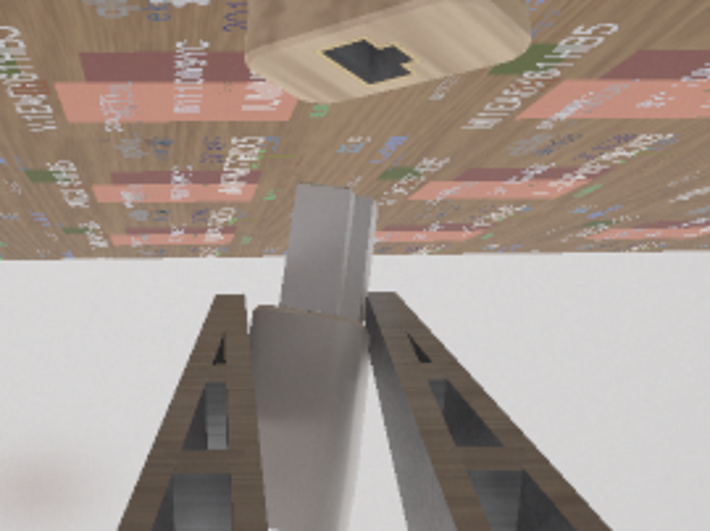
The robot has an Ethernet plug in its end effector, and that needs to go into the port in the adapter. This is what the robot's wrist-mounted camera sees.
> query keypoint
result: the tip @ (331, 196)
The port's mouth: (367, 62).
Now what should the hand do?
Tilt the Ethernet plug's tail end 6° right and 4° toward the camera, pivoting on its tip. Turn it 26° counterclockwise, as seen from its tail end. Shift the Ethernet plug 4.3 mm right and 0.5 mm toward the camera. Then slide it straight in.
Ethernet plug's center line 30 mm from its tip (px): (296, 455)
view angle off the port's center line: 64°
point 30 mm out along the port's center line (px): (366, 291)
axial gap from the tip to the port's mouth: 18.5 mm
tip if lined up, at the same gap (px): (366, 196)
